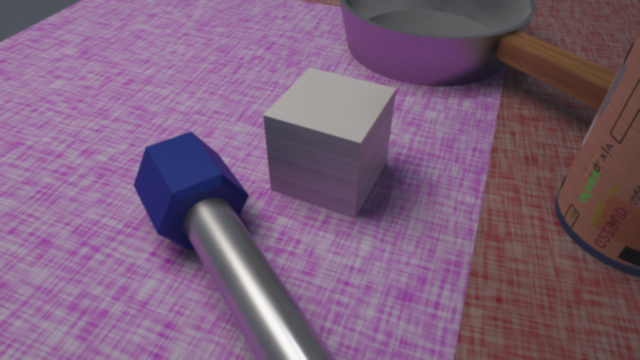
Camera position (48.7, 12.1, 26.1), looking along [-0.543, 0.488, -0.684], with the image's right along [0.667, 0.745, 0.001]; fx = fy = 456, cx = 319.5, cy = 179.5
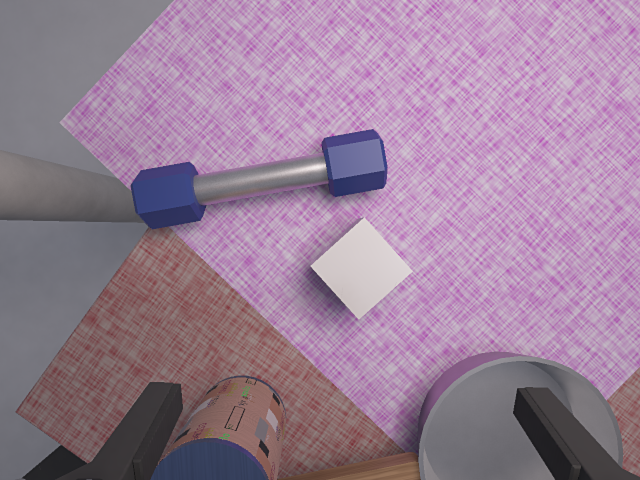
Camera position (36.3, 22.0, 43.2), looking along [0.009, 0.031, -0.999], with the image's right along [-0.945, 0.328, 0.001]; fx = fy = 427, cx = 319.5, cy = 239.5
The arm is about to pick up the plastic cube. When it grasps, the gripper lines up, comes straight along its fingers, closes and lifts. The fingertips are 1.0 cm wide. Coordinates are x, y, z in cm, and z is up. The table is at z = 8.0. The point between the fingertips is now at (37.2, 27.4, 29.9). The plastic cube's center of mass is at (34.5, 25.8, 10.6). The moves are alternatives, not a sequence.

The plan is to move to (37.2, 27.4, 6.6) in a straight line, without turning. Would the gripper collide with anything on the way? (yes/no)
yes

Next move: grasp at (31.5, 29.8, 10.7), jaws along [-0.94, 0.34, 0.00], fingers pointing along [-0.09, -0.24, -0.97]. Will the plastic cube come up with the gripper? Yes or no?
No

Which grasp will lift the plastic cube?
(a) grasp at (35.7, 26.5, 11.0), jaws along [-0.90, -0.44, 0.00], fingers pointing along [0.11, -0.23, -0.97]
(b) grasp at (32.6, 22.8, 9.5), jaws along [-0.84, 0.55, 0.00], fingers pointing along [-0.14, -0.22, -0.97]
(a)
